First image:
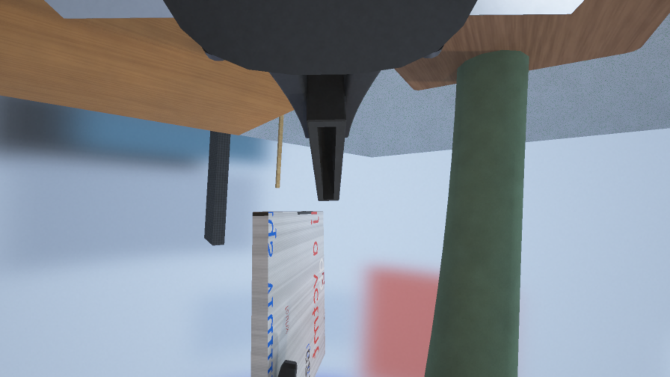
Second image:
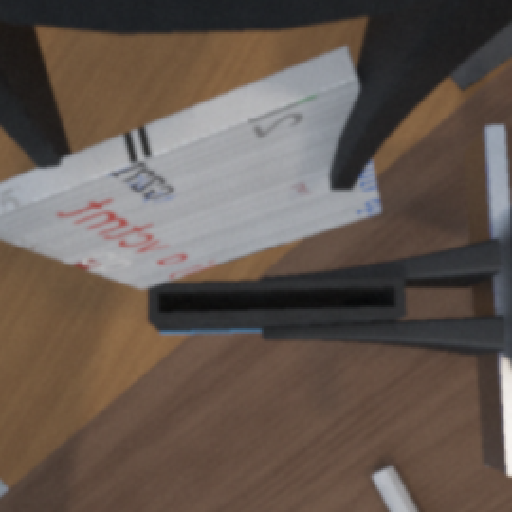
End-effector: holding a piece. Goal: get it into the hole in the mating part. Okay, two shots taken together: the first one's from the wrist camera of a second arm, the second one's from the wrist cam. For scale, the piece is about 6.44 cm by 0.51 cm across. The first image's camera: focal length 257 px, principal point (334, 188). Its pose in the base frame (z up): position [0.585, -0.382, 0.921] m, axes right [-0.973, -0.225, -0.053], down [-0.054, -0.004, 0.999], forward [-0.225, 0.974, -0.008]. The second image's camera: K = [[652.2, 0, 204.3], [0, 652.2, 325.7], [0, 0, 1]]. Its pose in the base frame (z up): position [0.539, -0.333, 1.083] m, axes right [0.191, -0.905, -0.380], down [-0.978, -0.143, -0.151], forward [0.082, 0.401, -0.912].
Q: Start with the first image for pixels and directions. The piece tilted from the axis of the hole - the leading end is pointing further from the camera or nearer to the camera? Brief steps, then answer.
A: If it were straight, the piece would be seen about 73° from end-on
It's seen about 90° from end-on
Its tail end leans 90 - 73 = 17° further from the camera, so its leading end points nearer to the camera
Answer: nearer

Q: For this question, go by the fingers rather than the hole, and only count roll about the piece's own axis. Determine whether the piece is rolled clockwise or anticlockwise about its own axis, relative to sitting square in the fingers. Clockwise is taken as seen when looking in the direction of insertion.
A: anticlockwise

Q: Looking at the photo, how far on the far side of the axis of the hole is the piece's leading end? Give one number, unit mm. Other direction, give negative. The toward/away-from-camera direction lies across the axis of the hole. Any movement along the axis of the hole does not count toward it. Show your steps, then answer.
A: Leading end at (298, 211), hole at (327, 173)
Gap along the axis ≈ 13.7 mm
Pushed straight in, it lands at (298, 180)
Its miss has a component of 7.3 px further from the camera
Scale that way ≈ 0.97 px/mm
Offset = 7.3 / 0.97 = 7.5 mm
Answer: +7.5

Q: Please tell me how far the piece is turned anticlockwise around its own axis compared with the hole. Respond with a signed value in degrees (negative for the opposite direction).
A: +13
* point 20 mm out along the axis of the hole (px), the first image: (329, 220)
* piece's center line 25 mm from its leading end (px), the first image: (298, 272)
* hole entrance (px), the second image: (276, 299)
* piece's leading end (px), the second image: (253, 243)
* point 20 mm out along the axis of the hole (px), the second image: (283, 289)
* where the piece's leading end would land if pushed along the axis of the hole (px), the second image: (250, 254)

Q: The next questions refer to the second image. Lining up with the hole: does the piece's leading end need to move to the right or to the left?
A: right

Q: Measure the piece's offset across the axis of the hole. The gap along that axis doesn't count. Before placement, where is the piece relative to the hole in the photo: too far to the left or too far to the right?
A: It's too far to the left.
